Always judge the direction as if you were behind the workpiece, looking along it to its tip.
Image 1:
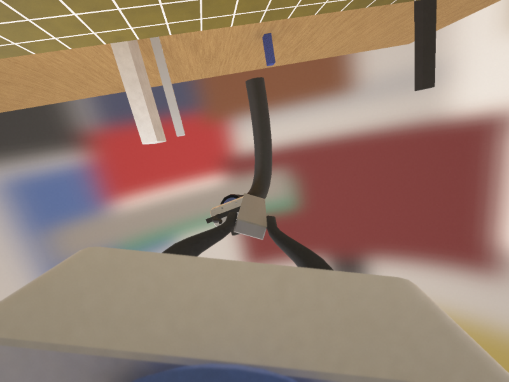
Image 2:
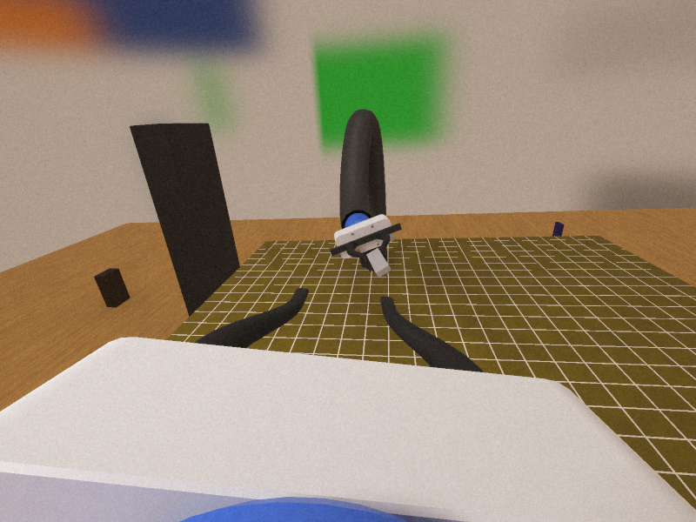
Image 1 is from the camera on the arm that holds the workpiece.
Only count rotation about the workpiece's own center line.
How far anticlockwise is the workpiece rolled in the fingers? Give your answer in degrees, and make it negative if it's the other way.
-10
